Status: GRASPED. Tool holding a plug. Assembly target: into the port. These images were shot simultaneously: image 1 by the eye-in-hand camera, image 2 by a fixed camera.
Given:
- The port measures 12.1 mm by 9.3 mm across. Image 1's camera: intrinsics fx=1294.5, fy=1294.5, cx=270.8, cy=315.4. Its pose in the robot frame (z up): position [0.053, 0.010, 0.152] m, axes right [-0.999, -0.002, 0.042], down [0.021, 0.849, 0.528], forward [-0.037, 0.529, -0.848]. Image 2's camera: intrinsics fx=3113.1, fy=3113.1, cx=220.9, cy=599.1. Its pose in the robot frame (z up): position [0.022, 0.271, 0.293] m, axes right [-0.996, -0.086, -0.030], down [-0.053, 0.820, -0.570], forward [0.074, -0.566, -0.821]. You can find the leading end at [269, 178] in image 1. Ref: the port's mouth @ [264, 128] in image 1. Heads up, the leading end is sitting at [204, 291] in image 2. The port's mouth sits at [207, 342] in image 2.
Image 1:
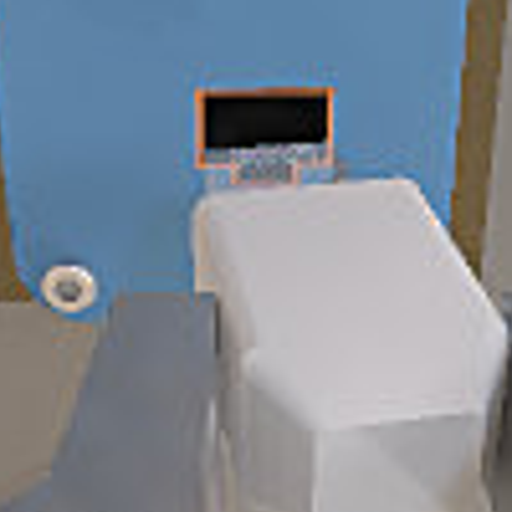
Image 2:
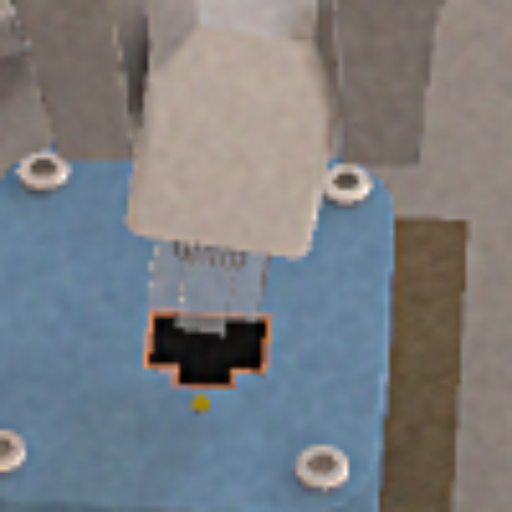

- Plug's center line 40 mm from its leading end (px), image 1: [386, 445]
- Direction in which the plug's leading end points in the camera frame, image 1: [-0.19, -0.53, 0.83]
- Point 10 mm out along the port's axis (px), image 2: [204, 280]
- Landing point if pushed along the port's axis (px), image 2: [207, 348]
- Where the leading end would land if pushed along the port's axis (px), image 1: [265, 136]
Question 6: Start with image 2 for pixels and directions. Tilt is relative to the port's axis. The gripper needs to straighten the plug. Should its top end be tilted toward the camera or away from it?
away
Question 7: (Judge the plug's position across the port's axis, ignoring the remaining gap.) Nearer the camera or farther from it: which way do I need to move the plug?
Farther from it.
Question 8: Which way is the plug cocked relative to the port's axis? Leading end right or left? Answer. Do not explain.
Left
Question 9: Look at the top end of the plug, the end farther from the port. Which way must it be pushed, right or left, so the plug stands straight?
Left
